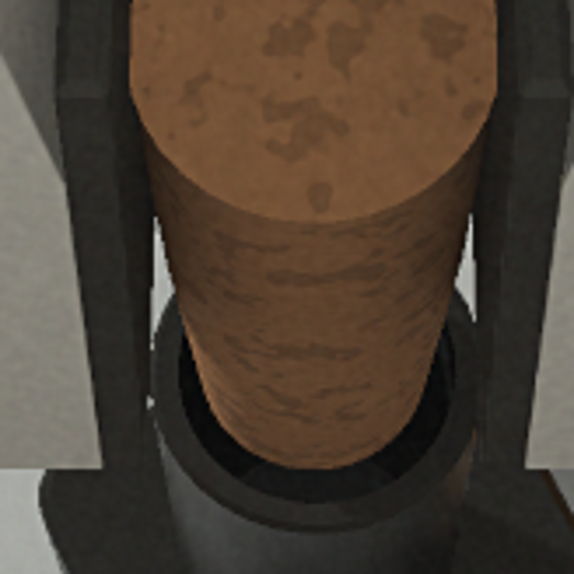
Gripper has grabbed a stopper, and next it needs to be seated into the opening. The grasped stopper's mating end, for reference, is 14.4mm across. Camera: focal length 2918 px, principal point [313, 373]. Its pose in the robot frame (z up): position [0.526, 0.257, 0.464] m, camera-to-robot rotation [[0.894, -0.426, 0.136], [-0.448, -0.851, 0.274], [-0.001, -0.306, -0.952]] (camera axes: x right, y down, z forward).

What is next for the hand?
It's lined up and straight, so guide it straight in.

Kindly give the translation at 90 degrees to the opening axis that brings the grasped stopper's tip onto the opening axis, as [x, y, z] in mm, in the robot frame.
[0.2, -0.1, 0.0]

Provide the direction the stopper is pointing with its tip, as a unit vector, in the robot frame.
[0.00, 0.00, -1.00]

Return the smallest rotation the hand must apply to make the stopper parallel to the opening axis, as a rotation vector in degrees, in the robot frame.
[0, 0, 0]

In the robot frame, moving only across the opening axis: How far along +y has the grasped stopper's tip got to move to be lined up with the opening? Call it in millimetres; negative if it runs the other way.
0

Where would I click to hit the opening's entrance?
[316, 369]

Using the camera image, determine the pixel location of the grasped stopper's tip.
[313, 360]

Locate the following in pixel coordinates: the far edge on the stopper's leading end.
[313, 253]

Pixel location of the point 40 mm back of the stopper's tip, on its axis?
[313, 55]

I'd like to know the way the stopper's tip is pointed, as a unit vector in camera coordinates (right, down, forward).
[0.00, 0.31, 0.95]

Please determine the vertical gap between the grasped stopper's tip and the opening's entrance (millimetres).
2 mm

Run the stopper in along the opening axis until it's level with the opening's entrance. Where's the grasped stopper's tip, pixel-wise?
[313, 369]
